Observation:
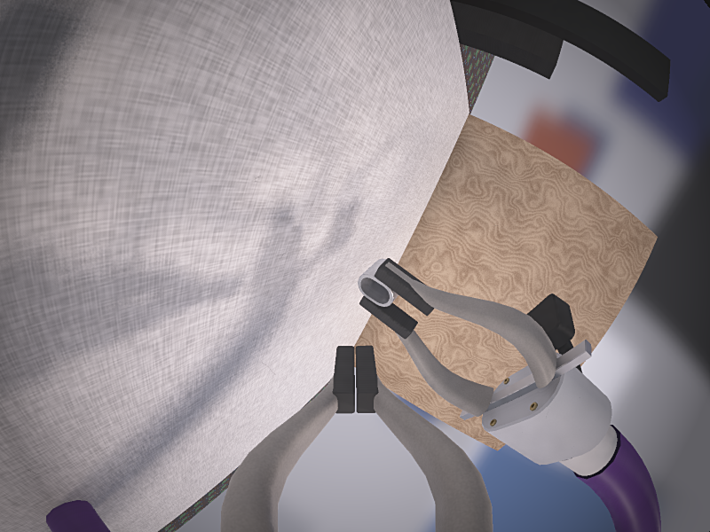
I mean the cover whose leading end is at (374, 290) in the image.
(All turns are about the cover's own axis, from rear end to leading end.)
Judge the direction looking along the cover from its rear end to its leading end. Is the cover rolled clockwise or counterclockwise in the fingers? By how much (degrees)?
7° clockwise
